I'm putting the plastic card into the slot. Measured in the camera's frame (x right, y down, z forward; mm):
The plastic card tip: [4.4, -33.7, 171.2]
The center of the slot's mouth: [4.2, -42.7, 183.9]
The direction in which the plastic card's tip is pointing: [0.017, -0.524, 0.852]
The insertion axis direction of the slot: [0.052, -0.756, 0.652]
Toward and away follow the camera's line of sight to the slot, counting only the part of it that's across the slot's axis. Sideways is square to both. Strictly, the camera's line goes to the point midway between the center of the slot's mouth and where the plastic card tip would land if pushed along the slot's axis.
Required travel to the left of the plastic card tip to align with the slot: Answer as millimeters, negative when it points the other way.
1
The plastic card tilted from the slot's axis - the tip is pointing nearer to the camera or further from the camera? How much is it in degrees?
further, 18°
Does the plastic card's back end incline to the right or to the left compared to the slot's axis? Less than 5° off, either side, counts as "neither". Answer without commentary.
neither
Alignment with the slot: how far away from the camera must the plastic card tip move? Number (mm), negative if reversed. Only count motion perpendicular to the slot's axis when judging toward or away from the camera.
4
